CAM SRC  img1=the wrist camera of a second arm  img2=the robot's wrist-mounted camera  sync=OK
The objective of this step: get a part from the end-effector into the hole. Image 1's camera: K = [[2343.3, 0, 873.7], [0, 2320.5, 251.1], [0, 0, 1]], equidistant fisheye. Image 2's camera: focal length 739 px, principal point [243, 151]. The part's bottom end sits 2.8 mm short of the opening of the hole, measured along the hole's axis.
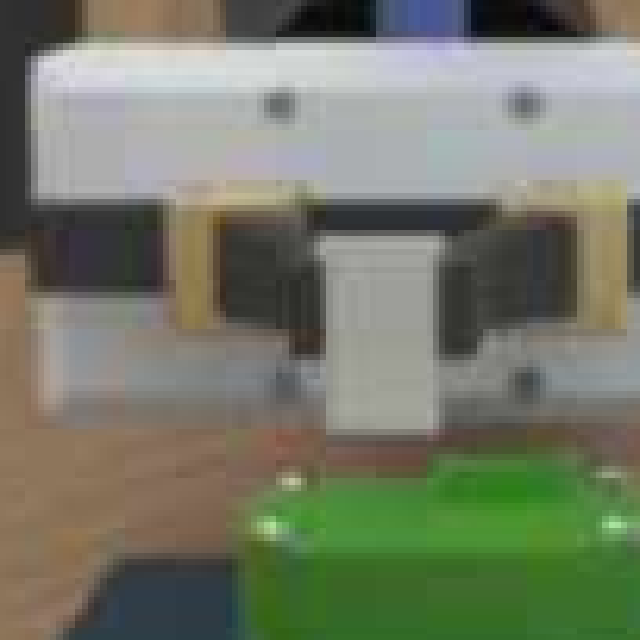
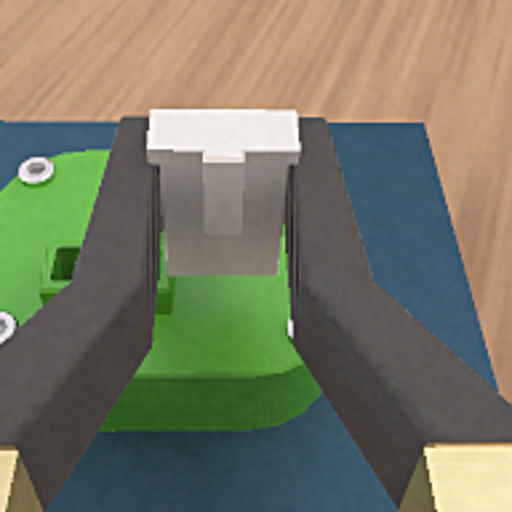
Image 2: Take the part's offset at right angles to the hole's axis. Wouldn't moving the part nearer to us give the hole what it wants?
No
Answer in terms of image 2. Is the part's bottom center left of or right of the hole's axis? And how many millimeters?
Right, 13.8 mm
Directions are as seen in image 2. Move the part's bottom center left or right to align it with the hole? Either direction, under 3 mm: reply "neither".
Left
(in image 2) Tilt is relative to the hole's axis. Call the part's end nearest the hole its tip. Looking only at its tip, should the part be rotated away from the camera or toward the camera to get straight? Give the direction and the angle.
Toward the camera, 2°
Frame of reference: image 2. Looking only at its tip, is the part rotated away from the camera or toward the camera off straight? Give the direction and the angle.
Away from the camera, 2°
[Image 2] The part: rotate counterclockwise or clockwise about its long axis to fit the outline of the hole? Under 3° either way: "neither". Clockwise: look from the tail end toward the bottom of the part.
neither
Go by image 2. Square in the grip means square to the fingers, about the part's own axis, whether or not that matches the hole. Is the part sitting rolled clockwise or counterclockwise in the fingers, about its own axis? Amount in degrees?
0°
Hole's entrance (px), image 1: [505, 454]
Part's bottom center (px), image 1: [383, 429]
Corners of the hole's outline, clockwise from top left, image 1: [449, 450], [561, 450], [562, 458], [448, 459]
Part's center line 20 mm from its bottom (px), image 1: [381, 258]
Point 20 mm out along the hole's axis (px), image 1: [503, 284]
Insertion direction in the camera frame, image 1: [-0.01, 0.99, 0.10]
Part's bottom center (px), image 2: [222, 259]
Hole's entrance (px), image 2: [107, 263]
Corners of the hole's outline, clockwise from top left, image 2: [56, 246], [162, 246], [160, 281], [49, 281]
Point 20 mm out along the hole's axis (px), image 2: [86, 148]
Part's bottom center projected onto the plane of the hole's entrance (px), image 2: [222, 273]
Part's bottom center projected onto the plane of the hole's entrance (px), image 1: [384, 453]
